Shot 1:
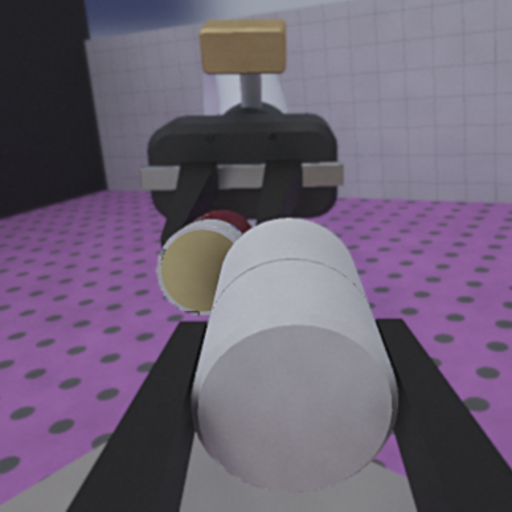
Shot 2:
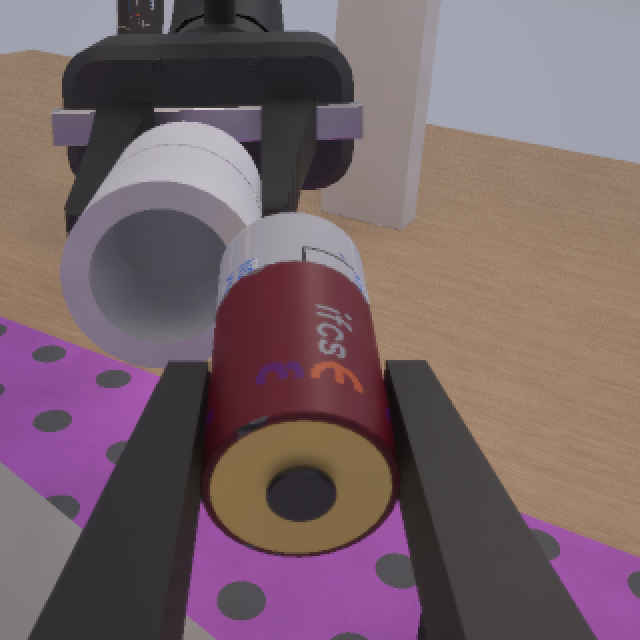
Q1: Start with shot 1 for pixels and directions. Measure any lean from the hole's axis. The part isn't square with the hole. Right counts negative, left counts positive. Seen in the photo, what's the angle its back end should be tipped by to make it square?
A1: 2°
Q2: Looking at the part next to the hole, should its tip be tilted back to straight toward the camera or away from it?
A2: Its tip should be tilted back away from the camera.
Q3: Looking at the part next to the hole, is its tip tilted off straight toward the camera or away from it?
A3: Its tip is tilted off toward the camera.
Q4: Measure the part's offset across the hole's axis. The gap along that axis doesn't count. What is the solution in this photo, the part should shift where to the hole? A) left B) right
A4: B
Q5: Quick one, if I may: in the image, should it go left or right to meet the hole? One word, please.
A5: right
